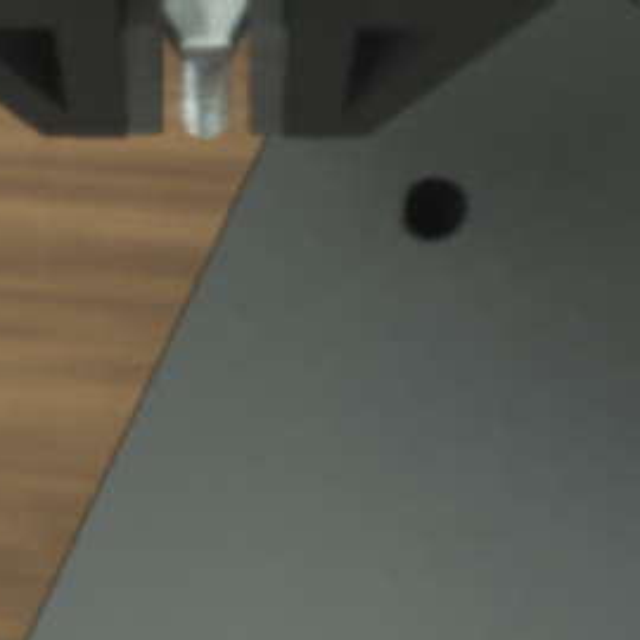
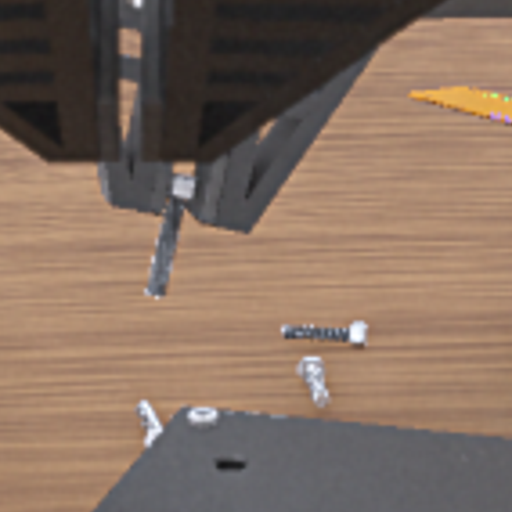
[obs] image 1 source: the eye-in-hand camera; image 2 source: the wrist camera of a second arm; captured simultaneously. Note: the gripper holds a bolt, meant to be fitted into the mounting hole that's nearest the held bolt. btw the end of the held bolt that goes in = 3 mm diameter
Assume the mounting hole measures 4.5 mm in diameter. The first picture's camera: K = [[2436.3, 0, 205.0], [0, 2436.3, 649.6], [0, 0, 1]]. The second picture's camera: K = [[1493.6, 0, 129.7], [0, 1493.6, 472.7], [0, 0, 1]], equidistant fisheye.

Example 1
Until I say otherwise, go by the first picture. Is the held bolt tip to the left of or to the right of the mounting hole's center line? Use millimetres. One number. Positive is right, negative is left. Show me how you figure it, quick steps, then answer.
Lower end at (204, 115), mounting hole at (432, 206)
Gap along the axis ≈ 25.8 mm
Pushed straight in, it lands at (304, 203)
Its miss has a component of 128.7 px left
Scale that way ≈ 13.57 px/mm
Offset = 128.7 / 13.57 = 9.5 mm
So: -9.5

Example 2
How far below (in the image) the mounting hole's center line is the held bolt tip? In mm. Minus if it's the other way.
-0.8

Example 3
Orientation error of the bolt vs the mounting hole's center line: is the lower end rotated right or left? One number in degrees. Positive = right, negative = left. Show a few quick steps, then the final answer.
Lower end at (204, 115)
10 mm back along its center line: (204, 52)
If it were straight, that would be at (156, 73)
The difference has a component of 45.6 px right
At about 16.37 px/mm, that's 45.6 / 16.37 = 2.8 mm
Its upper end leans asin(2.8 / 10) = 16° that way, so its lower end points left
So: -16

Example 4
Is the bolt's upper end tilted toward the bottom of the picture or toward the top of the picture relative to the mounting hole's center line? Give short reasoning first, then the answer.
Lower end at (204, 115)
10 mm back along its center line: (204, 52)
If it were straight, that would be at (156, 73)
The difference has a component of 19.6 px toward the top of the picture
At about 16.87 px/mm, that's 19.6 / 16.87 = 1.2 mm
Its upper end leans asin(1.2 / 10) = 7° that way, so its lower end points toward the bottom of the picture
So: Up
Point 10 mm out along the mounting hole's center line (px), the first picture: (404, 174)
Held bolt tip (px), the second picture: (155, 295)
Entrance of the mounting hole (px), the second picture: (230, 463)
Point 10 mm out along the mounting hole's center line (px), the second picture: (228, 398)
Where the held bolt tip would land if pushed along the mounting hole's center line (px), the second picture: (164, 467)

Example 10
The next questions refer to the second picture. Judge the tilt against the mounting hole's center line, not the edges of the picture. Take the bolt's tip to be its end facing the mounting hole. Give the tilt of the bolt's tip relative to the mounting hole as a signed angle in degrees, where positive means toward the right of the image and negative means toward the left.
-15°

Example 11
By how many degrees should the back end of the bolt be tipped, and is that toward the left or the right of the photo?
15°, toward the left.
